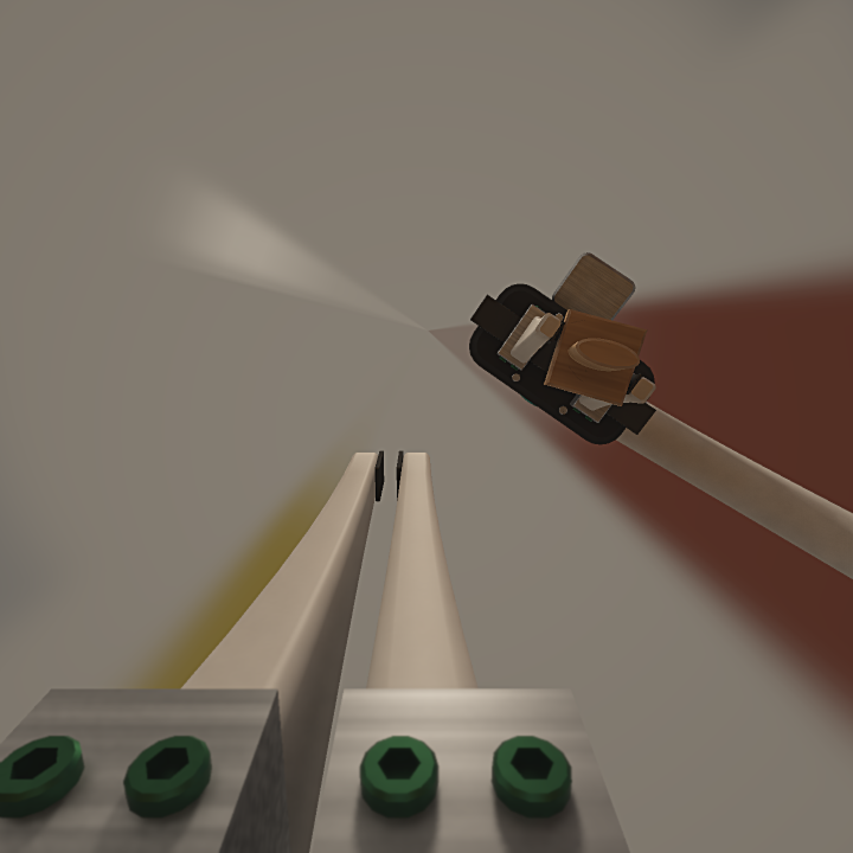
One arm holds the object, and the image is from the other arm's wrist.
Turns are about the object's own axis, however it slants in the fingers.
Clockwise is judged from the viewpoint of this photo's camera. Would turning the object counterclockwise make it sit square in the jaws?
No

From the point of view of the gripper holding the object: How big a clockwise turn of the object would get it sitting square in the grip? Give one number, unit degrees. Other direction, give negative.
-18

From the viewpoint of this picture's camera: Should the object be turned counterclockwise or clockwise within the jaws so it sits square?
Clockwise

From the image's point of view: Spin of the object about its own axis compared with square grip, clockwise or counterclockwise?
Counterclockwise
